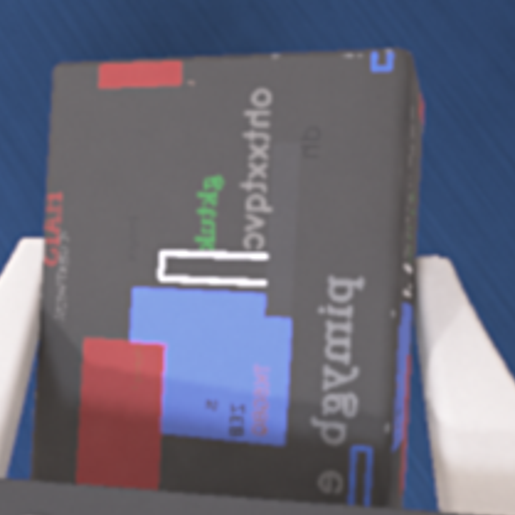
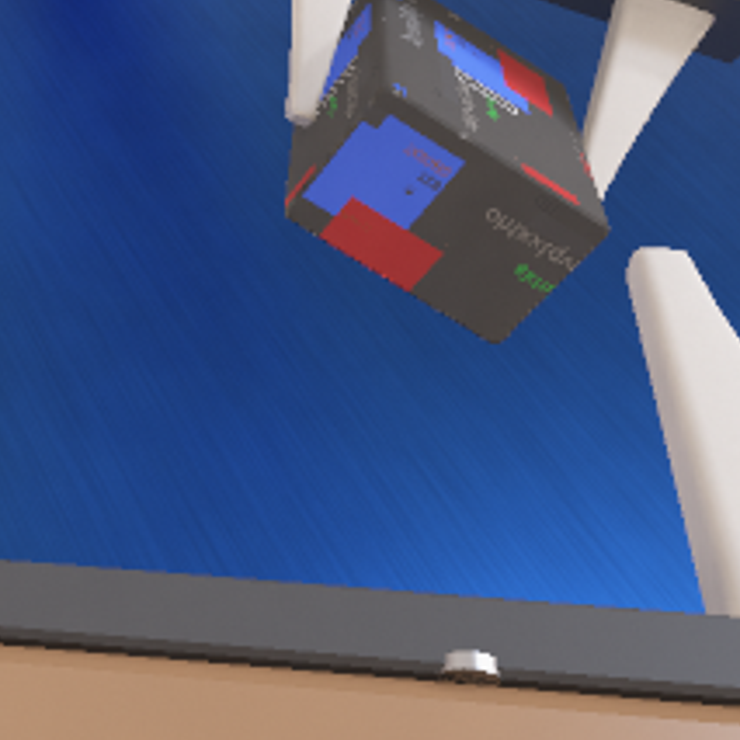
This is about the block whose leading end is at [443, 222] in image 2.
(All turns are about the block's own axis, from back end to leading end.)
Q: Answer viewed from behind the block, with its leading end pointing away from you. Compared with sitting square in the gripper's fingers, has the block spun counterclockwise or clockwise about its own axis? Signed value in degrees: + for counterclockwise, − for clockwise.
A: +14
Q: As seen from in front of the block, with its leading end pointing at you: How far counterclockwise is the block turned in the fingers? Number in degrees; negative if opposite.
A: -14
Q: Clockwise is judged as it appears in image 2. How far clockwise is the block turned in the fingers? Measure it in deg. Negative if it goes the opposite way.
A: +14
